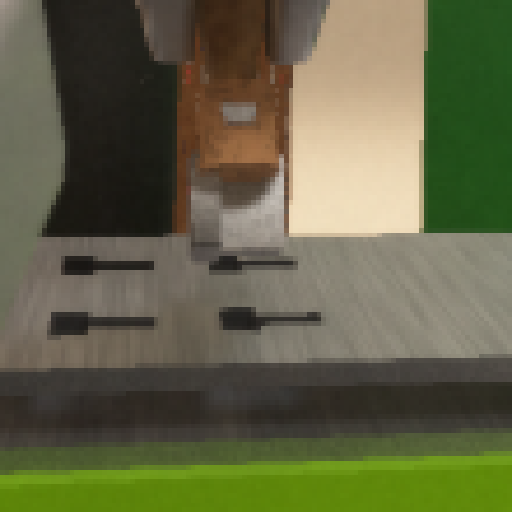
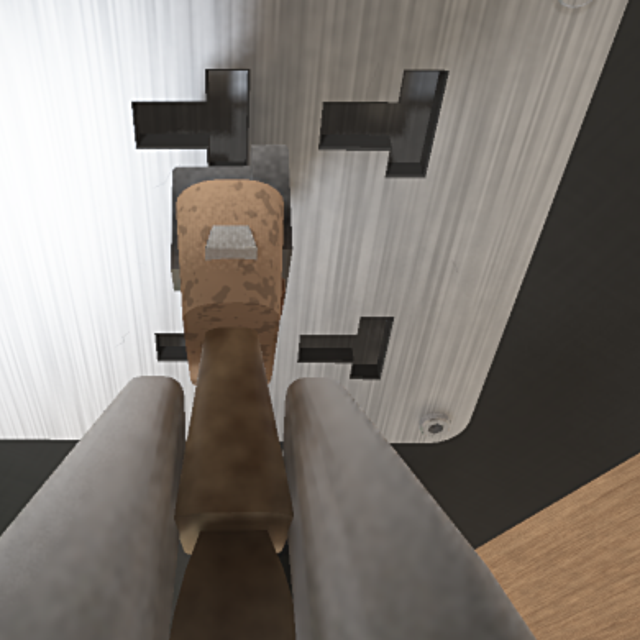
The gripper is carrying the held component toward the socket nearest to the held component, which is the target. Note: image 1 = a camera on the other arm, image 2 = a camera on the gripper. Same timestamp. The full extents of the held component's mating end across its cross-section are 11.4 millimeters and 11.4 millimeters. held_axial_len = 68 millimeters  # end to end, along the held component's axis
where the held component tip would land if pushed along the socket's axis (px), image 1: (236, 317)
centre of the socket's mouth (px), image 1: (271, 319)
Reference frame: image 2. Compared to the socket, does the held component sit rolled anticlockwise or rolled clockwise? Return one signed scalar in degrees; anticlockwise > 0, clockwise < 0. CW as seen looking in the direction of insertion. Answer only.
0
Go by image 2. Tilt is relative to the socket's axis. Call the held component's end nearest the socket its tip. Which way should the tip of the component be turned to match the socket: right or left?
Right
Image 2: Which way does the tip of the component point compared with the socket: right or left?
Left
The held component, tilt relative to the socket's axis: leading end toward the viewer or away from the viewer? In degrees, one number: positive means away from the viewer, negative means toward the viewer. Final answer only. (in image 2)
-22
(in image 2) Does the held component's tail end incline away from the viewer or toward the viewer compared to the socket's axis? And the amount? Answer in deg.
away, 22 deg
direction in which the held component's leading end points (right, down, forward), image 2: [-0.01, -0.95, 0.32]
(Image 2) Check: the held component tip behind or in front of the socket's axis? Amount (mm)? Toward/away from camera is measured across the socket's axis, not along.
behind, 1.0 mm
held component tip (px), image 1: (237, 253)
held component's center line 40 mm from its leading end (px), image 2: (234, 572)
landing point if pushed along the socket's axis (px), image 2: (229, 137)
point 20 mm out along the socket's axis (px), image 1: (274, 159)
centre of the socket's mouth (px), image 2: (191, 125)
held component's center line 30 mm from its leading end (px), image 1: (231, 22)
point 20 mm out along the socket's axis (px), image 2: (181, 240)
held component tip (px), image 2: (228, 179)
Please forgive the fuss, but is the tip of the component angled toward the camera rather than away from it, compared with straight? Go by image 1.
Yes
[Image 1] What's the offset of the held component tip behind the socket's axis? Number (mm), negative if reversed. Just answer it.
1.0
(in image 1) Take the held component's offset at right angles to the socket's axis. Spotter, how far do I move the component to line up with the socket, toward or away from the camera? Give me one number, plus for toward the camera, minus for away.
+1.0 mm
